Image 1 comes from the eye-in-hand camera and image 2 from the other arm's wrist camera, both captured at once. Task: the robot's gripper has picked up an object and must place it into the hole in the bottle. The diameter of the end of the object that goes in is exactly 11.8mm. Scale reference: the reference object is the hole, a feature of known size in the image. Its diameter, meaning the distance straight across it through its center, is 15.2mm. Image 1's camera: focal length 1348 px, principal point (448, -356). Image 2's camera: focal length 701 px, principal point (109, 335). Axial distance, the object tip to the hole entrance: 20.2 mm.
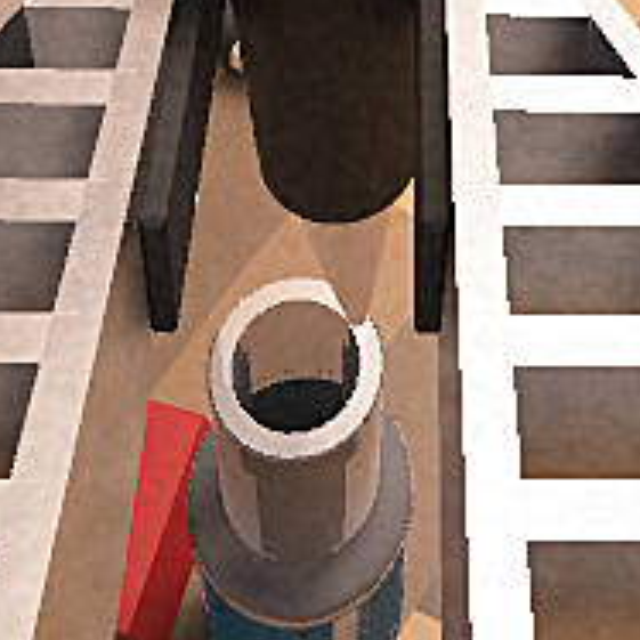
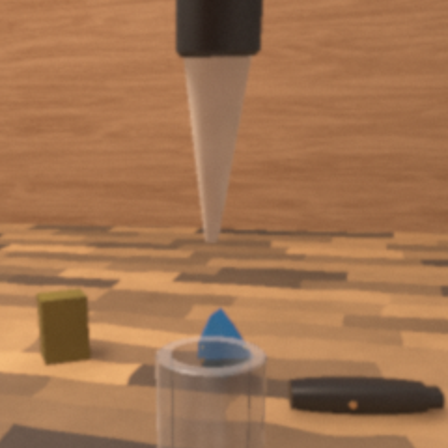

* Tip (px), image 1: (357, 315)
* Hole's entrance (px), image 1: (296, 364)
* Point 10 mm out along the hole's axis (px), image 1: (294, 326)
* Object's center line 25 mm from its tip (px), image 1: (345, 196)
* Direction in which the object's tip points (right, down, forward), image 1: [0.00, 0.77, 0.64]
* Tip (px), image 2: (211, 241)
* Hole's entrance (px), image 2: (210, 353)
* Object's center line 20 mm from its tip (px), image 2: (215, 133)
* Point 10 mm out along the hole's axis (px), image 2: (211, 303)
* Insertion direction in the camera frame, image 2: [0.04, 0.95, 0.32]
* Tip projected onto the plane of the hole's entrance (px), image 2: (210, 340)
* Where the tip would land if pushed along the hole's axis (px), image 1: (355, 393)
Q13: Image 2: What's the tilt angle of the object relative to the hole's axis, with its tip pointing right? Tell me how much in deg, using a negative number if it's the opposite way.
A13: -1
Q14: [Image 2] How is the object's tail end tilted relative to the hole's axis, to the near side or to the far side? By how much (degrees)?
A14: 3 degrees to the near side
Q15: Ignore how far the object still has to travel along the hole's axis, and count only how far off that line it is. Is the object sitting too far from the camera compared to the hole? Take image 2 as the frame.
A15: Yes
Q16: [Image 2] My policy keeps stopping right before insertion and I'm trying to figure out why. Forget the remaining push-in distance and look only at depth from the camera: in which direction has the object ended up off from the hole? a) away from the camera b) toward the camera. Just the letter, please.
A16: a
